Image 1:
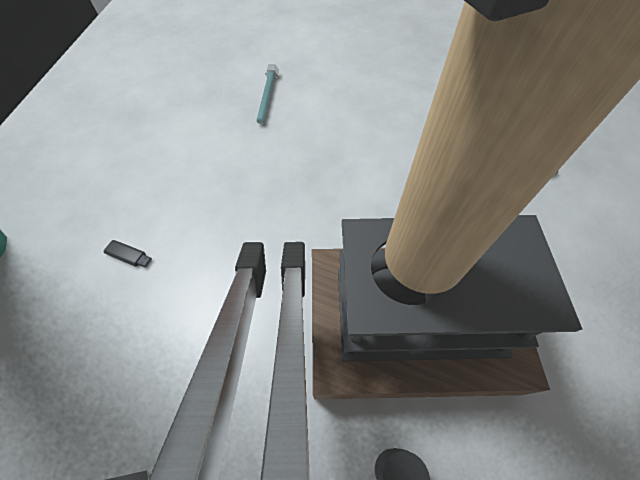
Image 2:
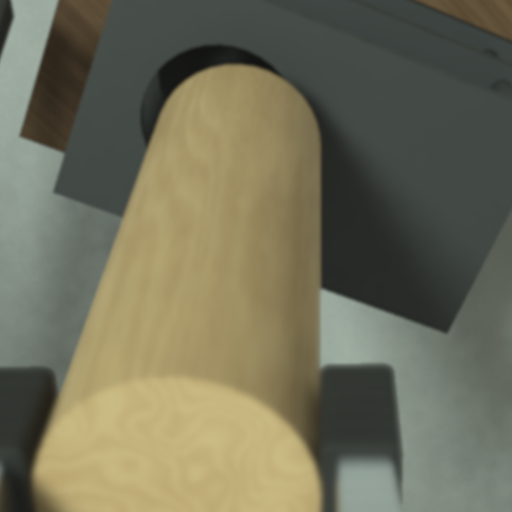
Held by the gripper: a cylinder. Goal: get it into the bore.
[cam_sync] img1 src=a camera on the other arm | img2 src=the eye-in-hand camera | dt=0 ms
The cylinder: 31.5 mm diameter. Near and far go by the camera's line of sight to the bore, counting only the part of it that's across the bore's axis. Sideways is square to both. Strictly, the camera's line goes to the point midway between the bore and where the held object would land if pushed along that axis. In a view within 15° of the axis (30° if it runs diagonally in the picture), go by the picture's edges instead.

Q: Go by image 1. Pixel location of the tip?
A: (424, 256)
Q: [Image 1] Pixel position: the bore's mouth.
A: (408, 268)
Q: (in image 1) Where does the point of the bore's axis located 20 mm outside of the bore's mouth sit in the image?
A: (420, 246)
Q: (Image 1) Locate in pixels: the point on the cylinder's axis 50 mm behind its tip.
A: (473, 170)
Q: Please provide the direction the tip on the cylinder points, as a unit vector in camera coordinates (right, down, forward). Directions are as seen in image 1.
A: [0.01, 0.50, 0.87]
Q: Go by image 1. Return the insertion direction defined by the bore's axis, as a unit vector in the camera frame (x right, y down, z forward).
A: [0.01, 0.50, 0.87]
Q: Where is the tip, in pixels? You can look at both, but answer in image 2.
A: (238, 145)
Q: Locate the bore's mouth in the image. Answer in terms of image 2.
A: (220, 123)
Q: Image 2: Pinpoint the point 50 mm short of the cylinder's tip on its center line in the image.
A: (219, 257)
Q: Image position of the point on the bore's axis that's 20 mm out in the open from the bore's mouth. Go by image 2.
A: (212, 159)
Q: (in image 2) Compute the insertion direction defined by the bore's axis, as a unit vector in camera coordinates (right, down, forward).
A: [-0.02, -0.50, 0.86]
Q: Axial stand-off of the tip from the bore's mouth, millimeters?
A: 10 mm
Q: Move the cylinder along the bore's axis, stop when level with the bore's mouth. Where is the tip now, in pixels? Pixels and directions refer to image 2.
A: (241, 127)
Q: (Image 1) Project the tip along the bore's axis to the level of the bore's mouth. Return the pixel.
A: (418, 267)
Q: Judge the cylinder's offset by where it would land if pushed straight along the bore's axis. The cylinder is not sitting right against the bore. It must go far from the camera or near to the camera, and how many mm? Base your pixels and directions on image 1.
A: Near to the camera, by 3 mm.
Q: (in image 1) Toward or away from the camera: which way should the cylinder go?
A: Toward the camera
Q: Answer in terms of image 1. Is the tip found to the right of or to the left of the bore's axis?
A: Right
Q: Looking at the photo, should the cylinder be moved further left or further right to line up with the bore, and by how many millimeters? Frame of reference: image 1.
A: Further left, 3 mm
